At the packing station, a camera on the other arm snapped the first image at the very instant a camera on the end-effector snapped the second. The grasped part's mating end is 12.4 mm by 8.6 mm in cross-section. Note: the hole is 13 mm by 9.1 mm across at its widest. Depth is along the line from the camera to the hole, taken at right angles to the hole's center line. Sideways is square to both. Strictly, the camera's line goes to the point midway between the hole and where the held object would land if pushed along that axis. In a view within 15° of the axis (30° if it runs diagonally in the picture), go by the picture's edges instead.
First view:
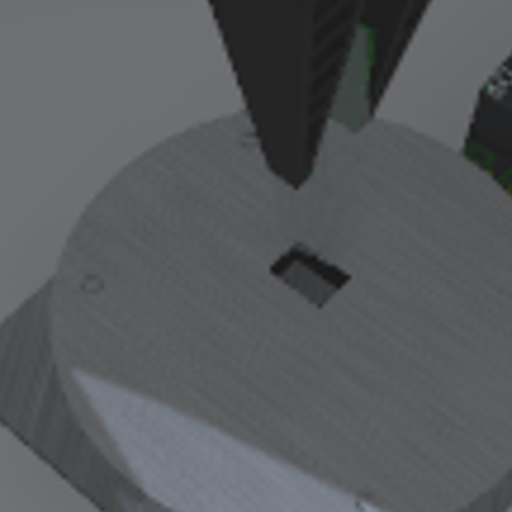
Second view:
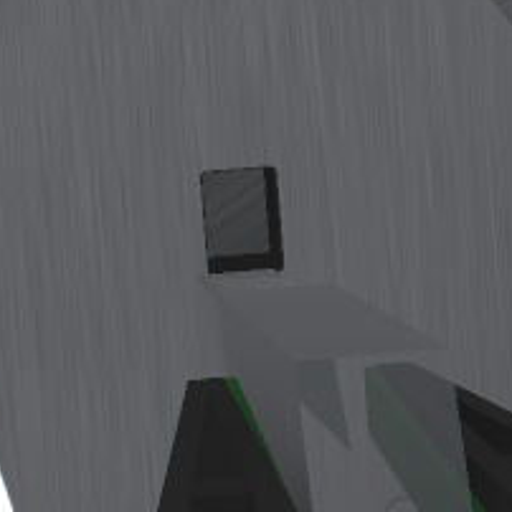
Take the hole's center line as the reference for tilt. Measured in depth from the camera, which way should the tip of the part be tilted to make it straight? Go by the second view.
Toward the camera

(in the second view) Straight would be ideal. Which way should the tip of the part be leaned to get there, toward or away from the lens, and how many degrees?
Toward the lens, 9°

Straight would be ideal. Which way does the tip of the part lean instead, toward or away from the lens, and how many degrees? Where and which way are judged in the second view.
Away from the lens, 9°

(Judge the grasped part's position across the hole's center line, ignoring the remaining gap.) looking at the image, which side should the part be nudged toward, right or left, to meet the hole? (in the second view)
right

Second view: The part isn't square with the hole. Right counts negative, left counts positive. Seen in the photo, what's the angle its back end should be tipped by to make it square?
6°

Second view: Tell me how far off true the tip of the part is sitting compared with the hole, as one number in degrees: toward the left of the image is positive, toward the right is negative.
6°

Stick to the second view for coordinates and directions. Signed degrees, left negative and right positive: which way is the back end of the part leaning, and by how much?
+6°

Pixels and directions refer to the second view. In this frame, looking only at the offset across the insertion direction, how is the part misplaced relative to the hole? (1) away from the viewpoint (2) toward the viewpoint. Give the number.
1

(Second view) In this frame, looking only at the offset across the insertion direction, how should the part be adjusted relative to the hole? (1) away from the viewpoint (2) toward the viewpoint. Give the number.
2
